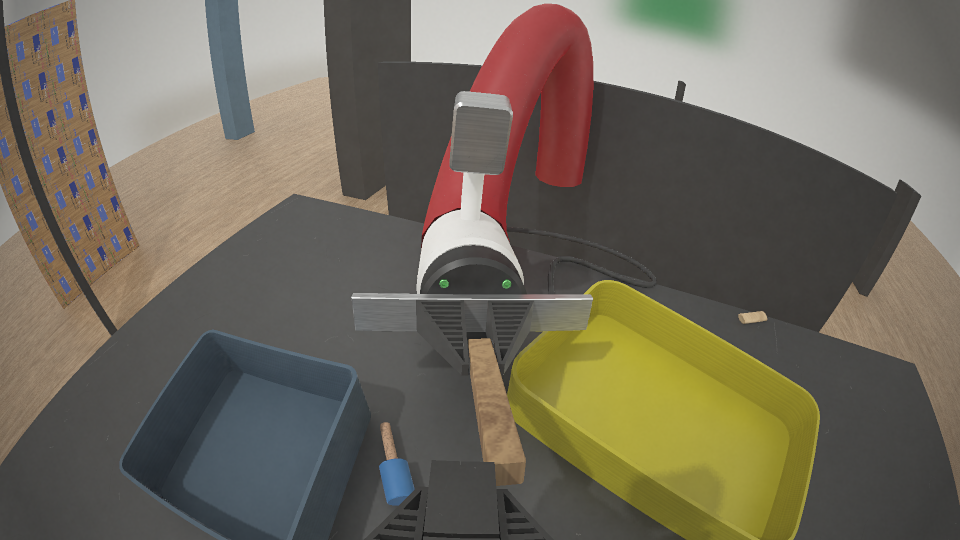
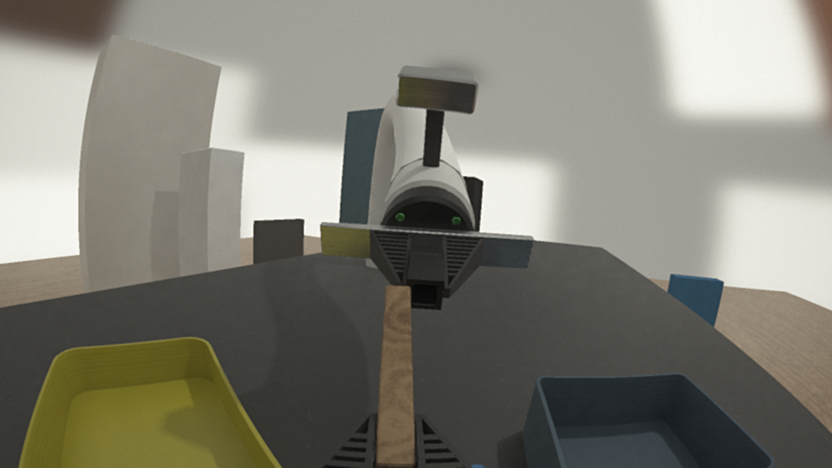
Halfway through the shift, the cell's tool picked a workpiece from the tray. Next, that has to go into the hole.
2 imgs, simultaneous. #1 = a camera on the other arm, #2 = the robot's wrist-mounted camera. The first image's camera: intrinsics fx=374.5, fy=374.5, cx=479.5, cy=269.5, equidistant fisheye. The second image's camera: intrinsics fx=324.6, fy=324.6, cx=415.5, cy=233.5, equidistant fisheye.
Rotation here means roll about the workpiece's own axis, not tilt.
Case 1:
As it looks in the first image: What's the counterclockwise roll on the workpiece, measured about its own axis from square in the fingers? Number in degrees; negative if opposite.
2
